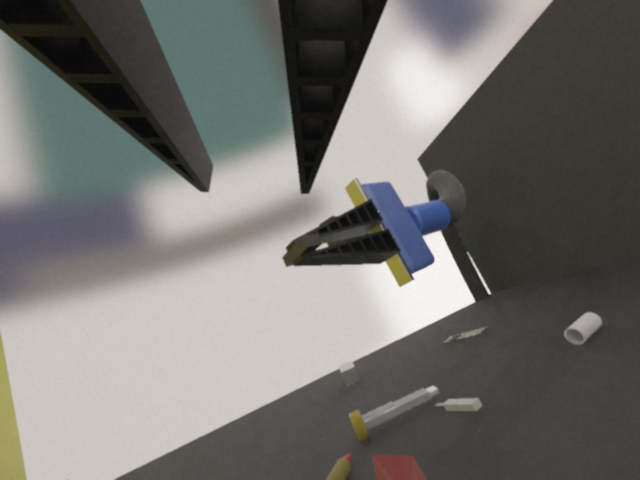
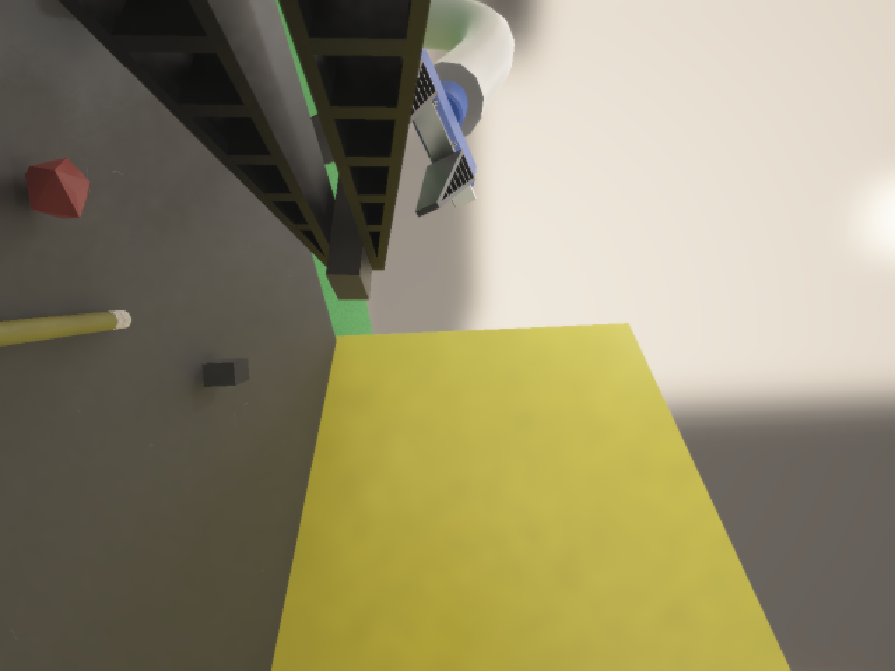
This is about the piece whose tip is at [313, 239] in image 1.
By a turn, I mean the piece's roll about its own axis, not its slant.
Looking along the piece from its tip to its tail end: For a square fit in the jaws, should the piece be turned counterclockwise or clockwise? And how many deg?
1 deg counterclockwise
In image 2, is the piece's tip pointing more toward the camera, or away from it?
away
